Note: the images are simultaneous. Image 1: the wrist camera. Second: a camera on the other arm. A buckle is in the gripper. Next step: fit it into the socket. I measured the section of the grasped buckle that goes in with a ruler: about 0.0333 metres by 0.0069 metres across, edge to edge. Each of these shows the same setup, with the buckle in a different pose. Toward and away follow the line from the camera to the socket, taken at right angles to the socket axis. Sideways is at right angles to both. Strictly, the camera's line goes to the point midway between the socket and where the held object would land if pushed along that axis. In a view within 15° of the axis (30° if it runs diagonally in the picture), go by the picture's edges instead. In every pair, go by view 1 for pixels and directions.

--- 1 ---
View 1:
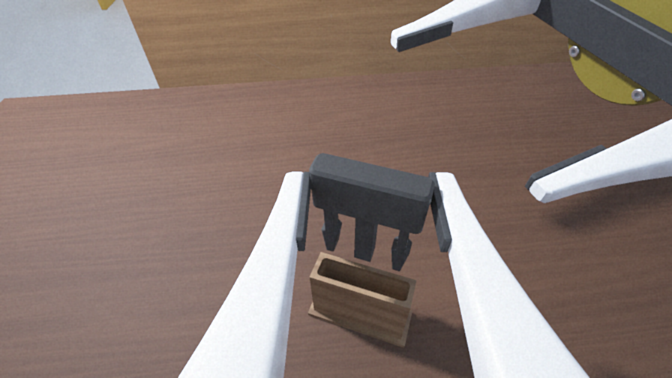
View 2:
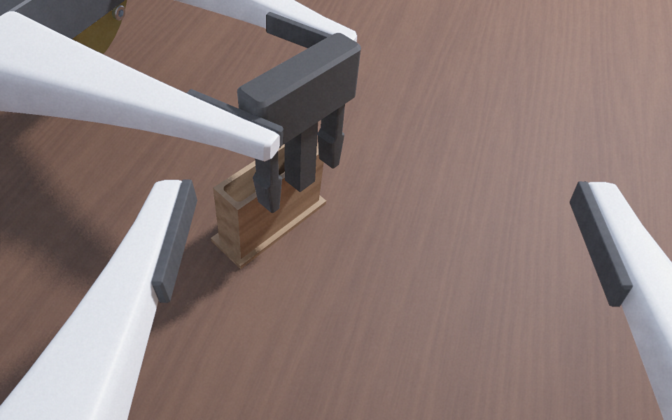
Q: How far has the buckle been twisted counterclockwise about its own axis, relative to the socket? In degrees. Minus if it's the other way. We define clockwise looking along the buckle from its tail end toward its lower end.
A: 0
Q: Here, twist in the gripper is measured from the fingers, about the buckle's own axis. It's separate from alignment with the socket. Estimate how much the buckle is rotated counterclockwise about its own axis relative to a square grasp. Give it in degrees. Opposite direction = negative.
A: -18
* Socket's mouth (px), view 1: (362, 278)
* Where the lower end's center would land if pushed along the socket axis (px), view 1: (364, 253)

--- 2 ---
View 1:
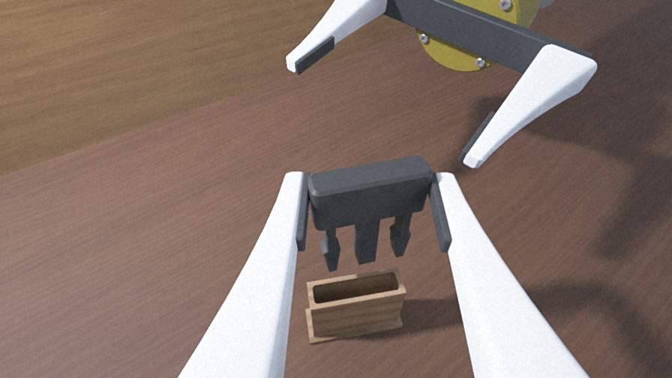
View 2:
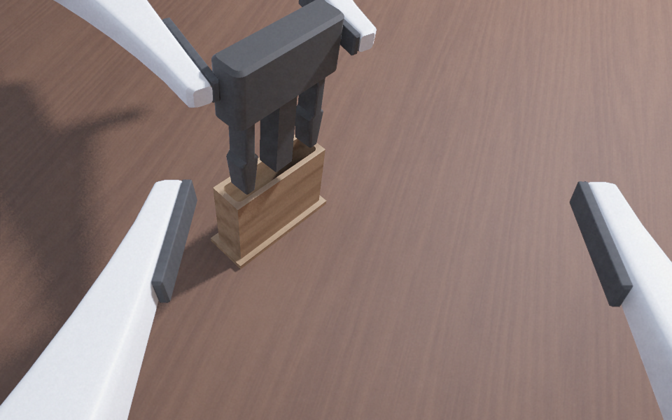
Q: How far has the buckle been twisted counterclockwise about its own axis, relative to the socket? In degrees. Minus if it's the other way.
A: 3
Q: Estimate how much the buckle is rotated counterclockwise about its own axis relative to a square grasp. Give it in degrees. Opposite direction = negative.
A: 15
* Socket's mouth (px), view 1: (356, 287)
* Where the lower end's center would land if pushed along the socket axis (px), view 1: (362, 271)

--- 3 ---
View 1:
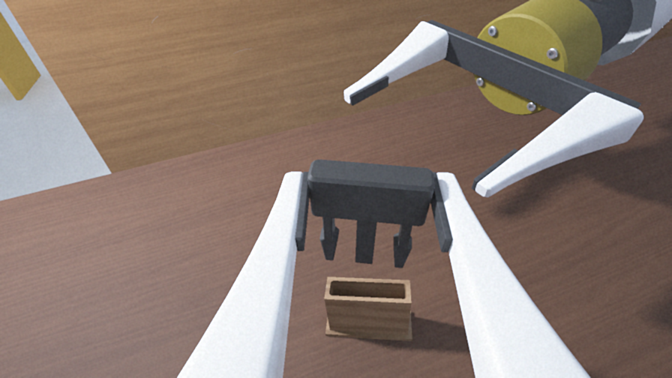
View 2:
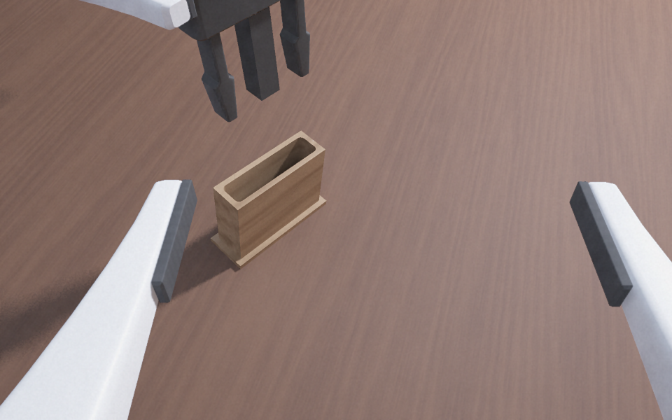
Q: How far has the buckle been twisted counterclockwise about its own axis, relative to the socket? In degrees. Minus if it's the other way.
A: -2
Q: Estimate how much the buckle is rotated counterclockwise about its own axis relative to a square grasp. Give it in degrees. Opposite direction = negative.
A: -7
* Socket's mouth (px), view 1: (367, 289)
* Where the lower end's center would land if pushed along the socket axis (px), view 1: (366, 298)

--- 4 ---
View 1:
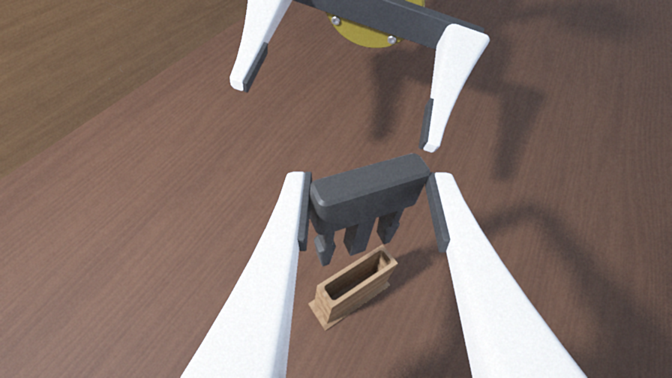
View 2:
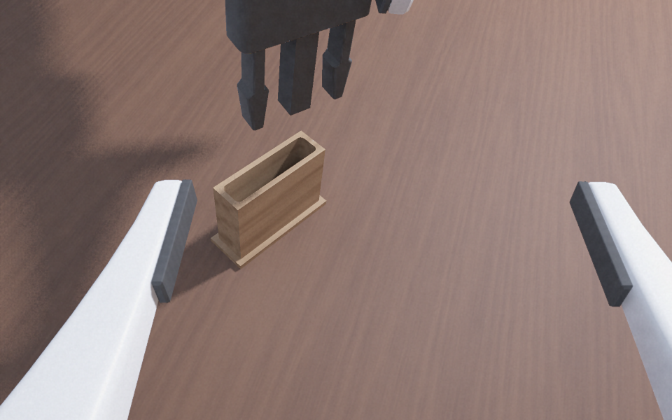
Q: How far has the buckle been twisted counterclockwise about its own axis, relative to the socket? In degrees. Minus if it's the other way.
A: -12
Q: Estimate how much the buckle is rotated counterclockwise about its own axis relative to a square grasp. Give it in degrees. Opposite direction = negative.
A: 24
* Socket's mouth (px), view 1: (358, 274)
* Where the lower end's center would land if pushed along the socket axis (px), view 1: (345, 272)
